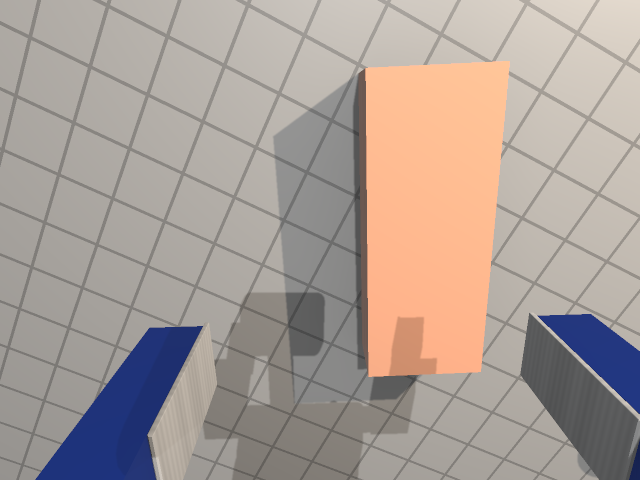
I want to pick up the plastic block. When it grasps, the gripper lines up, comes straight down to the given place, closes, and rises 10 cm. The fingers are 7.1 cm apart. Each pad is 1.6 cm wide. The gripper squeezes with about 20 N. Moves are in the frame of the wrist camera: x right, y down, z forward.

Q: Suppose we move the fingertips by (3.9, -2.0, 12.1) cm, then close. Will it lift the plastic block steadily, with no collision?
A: Yes.

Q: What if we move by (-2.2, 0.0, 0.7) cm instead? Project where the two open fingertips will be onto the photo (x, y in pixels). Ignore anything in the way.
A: (132, 345) and (420, 336)

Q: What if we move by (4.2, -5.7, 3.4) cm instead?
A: (376, 138) and (604, 131)
